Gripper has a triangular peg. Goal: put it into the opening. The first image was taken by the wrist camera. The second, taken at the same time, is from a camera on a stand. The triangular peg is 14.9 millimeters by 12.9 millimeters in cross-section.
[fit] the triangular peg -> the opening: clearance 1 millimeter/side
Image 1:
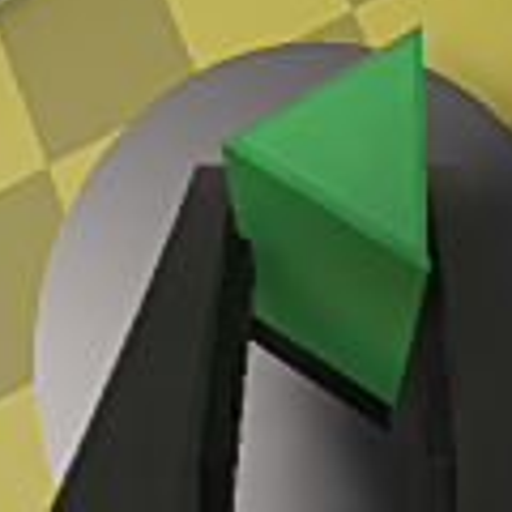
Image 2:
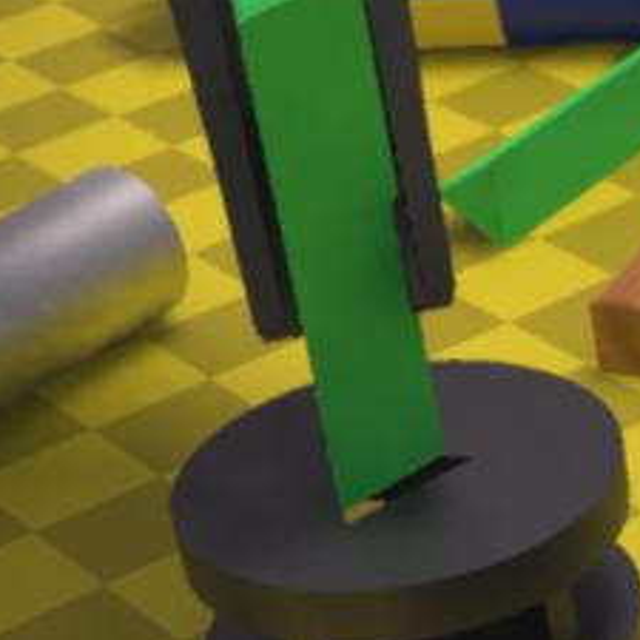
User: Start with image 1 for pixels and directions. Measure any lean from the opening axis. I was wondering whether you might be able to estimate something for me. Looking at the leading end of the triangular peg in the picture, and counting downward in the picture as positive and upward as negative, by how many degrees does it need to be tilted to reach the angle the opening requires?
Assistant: -7°
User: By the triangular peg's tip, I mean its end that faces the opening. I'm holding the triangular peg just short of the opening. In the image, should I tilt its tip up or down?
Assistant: Up
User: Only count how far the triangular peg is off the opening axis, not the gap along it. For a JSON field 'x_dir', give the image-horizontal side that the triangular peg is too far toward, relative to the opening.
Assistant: right
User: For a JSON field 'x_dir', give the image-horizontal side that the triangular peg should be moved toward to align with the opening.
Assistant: left
